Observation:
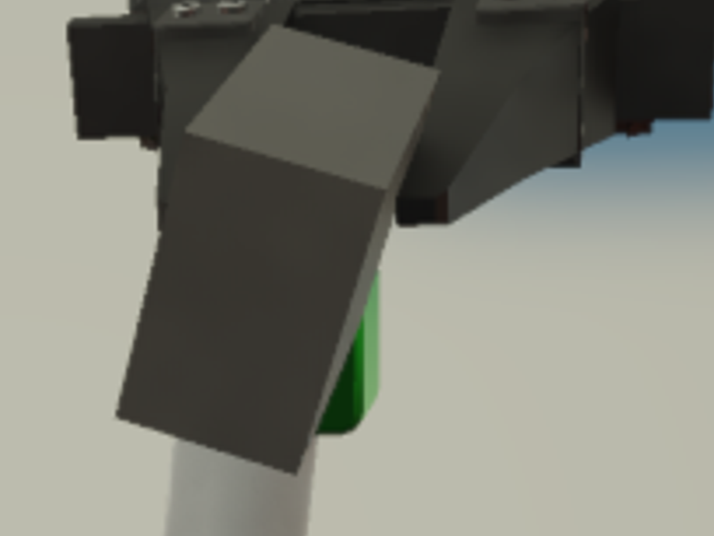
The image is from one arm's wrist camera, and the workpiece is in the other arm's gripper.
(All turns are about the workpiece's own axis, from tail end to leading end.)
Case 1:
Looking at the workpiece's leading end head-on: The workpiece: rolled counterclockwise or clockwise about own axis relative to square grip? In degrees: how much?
Clockwise, 18°
